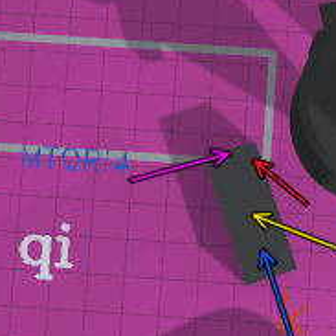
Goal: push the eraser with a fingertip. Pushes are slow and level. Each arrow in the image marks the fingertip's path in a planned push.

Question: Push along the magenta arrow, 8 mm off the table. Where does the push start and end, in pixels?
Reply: From (131, 180) to (227, 154)

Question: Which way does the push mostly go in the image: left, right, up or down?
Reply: right

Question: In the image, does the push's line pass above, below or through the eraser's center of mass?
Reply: Above it

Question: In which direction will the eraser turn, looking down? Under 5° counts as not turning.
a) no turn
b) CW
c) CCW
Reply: b
